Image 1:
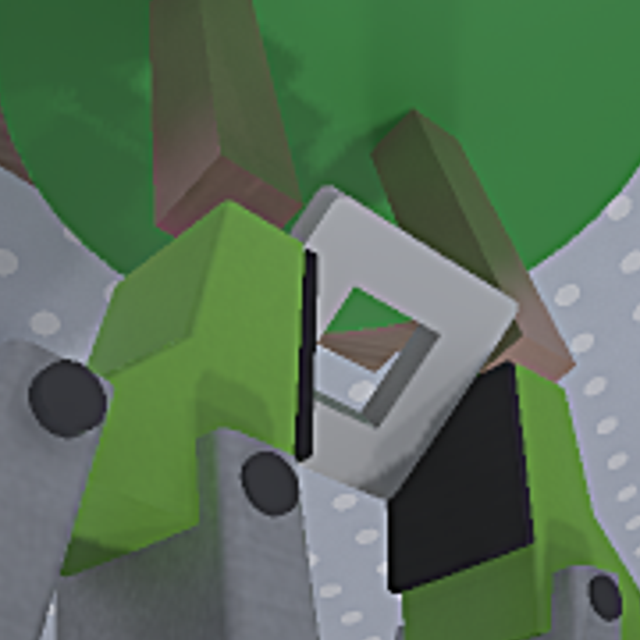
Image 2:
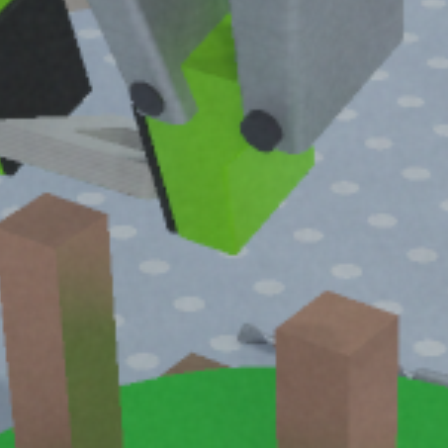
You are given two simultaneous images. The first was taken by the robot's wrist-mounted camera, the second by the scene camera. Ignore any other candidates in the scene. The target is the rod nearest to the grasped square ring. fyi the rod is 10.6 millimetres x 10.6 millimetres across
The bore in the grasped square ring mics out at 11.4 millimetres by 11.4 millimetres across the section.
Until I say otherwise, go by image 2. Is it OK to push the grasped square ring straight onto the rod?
No. Swing the grasped square ring's rear end 13 deg to the left and 18 deg toward the viewer, pivoting on its leading end. Move the grasped square ring 10.1 mm to the left and 9.0 mm away from the viewer. Then slide it straight on.
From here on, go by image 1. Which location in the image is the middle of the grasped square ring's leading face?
[349, 344]
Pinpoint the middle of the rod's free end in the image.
[229, 216]
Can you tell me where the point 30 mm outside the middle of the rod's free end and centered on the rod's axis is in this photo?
[265, 442]
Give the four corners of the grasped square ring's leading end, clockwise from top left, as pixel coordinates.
[323, 180], [501, 291], [372, 483], [179, 395]
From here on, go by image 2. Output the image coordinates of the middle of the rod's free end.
[50, 219]
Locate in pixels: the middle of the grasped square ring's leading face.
[127, 171]
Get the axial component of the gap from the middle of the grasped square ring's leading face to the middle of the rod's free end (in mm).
10.9 mm
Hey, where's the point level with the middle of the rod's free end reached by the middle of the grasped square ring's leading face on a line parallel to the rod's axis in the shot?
[131, 249]
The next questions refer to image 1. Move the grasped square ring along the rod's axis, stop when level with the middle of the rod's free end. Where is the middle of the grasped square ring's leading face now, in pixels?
[329, 274]
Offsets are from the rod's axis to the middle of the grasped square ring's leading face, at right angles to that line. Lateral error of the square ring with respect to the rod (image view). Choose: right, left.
Right
